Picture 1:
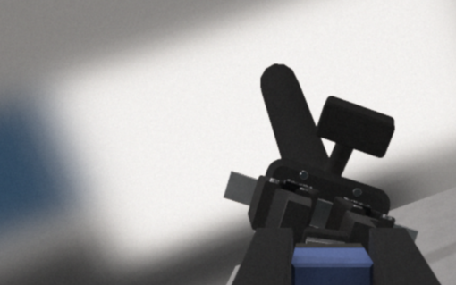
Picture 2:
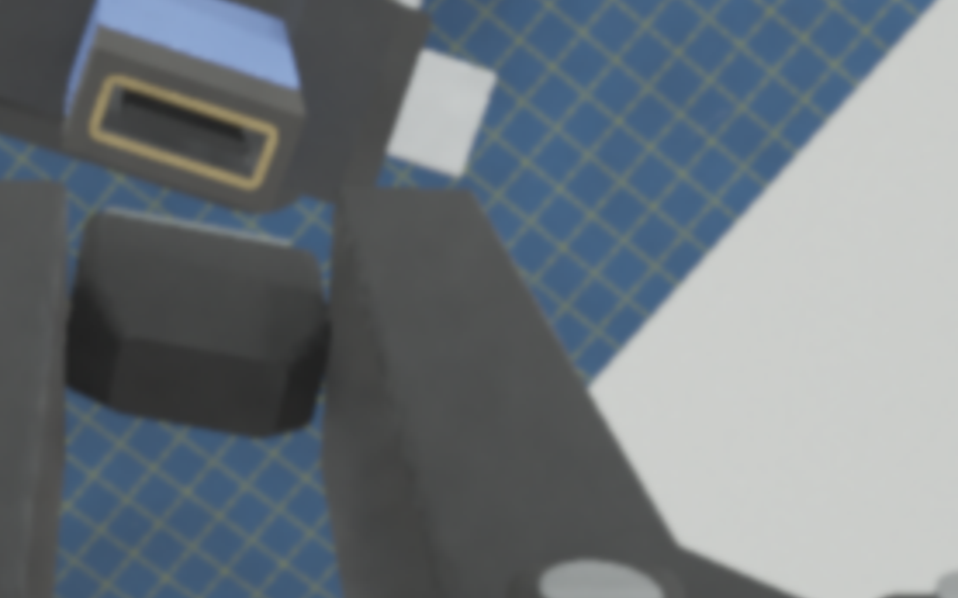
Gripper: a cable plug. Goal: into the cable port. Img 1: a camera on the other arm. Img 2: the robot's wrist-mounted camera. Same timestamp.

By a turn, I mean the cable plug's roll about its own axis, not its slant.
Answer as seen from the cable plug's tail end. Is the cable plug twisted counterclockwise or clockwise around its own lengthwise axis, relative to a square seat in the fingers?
Clockwise
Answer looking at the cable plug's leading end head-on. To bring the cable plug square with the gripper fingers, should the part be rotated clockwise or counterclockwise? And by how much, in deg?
Clockwise, 10°
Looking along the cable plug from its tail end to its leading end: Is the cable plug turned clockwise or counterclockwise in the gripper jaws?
Clockwise
